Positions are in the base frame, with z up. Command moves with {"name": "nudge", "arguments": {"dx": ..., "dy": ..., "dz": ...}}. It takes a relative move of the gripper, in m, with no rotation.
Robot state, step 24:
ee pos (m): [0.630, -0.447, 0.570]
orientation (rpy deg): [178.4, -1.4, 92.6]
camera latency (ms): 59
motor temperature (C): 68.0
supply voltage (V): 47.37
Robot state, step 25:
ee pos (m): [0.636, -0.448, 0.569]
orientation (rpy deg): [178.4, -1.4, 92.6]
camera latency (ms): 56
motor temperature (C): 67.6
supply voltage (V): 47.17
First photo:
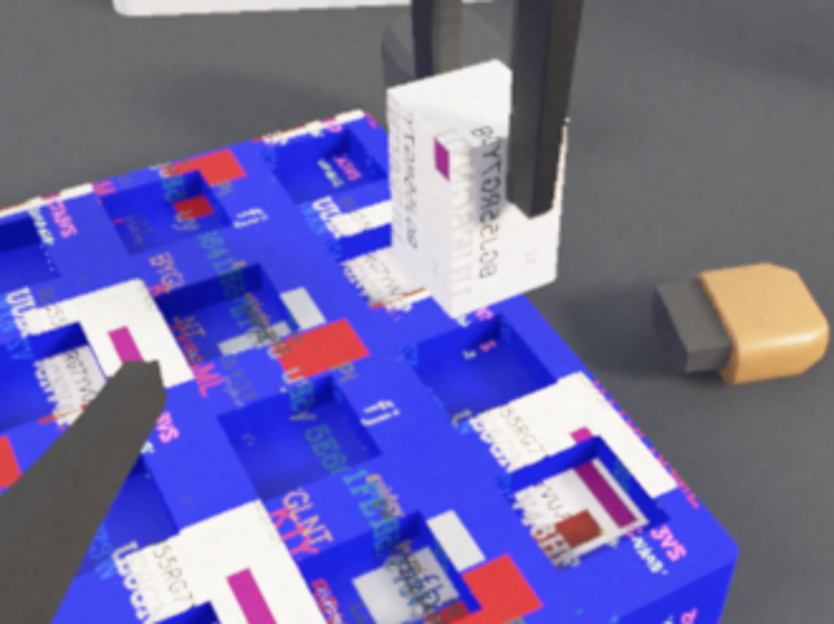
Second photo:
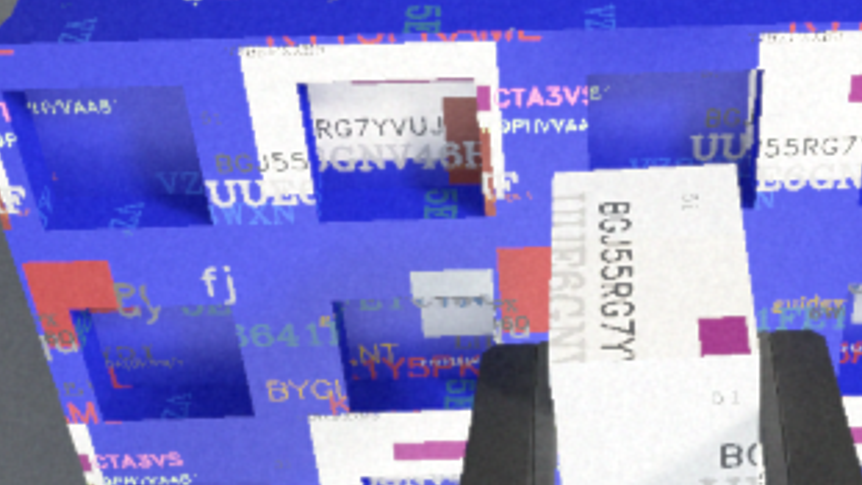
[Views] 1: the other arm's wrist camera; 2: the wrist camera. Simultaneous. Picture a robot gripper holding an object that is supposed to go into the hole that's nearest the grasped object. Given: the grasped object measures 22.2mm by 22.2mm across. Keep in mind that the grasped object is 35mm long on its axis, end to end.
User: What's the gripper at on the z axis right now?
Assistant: 0.569
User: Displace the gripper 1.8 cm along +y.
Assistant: {"name": "nudge", "arguments": {"dx": 0.000, "dy": 0.018, "dz": 0.000}}
